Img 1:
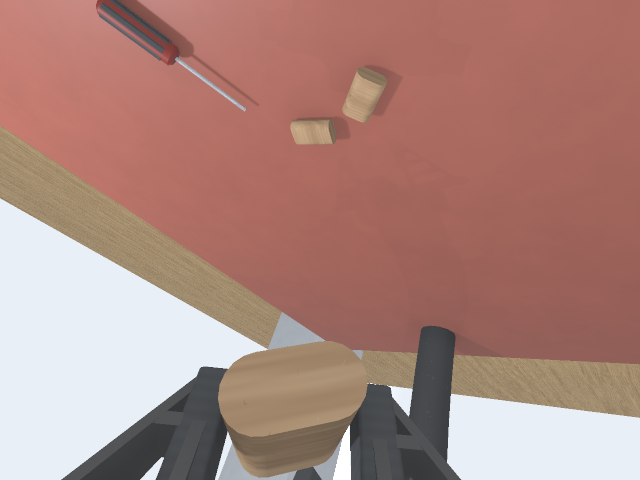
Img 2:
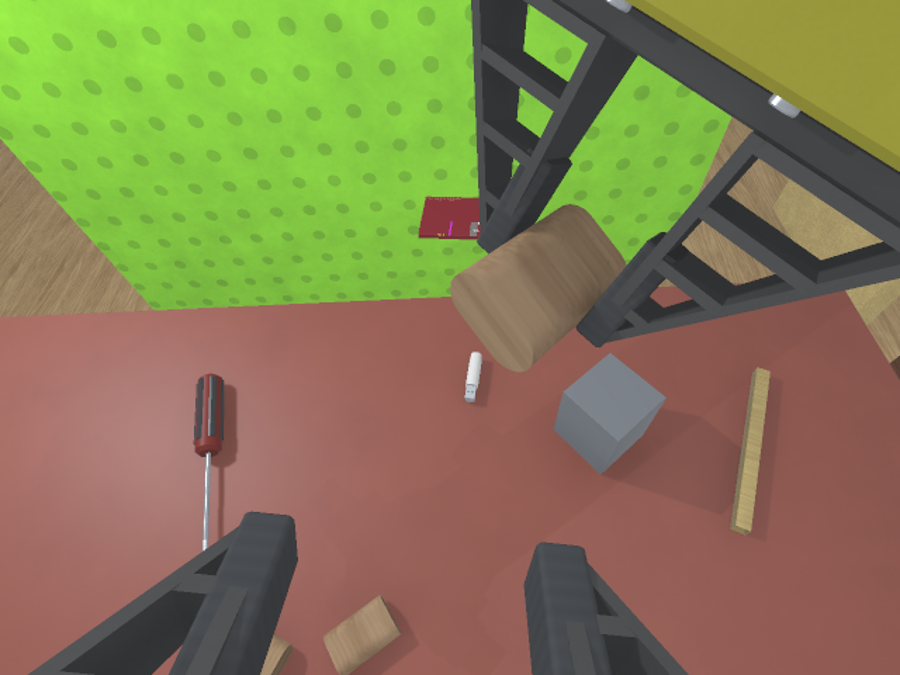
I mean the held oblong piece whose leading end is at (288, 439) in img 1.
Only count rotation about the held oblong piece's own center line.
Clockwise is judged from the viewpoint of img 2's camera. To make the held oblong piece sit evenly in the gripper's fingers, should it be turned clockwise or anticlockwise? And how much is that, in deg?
16.3 deg anticlockwise
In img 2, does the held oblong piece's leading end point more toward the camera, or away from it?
Toward
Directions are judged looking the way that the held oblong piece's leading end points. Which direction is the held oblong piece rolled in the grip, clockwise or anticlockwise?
Anticlockwise
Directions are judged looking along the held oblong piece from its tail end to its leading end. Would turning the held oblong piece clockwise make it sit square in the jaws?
Yes
